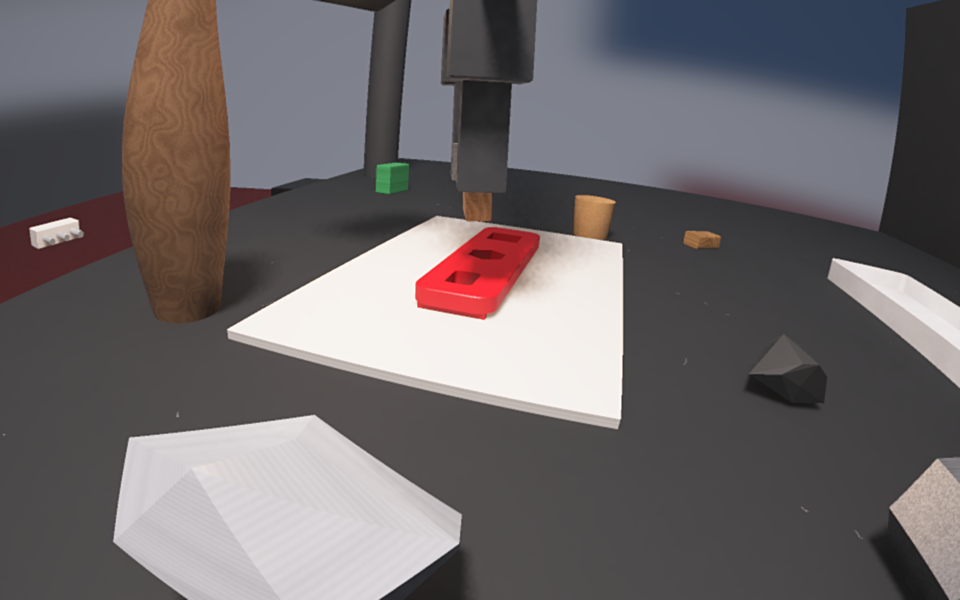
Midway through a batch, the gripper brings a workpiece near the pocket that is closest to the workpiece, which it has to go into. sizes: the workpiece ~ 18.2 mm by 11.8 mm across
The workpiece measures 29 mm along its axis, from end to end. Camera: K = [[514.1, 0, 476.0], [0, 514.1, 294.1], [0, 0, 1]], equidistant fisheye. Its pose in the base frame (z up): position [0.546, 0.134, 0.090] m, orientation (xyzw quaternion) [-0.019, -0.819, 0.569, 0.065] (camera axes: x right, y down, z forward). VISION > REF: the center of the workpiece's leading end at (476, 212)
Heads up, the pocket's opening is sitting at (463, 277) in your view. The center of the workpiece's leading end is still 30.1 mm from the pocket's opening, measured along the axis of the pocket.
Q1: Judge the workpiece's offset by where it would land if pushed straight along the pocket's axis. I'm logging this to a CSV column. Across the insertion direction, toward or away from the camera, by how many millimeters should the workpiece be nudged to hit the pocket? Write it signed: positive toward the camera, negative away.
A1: 6

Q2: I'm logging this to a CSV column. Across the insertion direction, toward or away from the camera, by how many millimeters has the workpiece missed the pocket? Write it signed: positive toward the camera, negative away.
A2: -6

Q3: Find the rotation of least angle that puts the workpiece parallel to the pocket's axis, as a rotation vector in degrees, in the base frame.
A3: [14, -6, 0]

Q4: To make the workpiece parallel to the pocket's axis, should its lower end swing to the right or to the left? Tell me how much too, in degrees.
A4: 4 degrees left

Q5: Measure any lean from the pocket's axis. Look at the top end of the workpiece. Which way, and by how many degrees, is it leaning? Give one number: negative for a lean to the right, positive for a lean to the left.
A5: +4°

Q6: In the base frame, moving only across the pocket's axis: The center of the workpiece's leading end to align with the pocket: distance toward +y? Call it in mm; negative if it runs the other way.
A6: 6

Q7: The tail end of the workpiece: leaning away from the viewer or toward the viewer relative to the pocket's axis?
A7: toward

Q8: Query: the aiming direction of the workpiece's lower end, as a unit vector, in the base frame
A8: [-0.10, -0.25, -0.96]

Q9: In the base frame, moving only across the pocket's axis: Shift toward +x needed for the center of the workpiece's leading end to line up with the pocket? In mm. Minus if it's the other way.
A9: 4

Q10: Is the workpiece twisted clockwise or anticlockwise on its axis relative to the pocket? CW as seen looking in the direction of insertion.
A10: anticlockwise

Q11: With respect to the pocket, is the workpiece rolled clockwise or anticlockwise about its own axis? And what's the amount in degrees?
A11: 22 degrees anticlockwise

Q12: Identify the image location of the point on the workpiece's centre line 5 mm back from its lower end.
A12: (476, 202)

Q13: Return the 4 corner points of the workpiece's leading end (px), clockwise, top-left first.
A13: (462, 204), (487, 203), (492, 220), (465, 221)

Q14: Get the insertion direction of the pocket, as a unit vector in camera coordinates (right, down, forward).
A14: [-0.08, 0.94, 0.34]

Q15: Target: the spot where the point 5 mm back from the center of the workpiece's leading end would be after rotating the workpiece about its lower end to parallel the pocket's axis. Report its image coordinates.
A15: (477, 202)

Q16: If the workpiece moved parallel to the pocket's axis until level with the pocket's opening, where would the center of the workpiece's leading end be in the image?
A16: (471, 274)
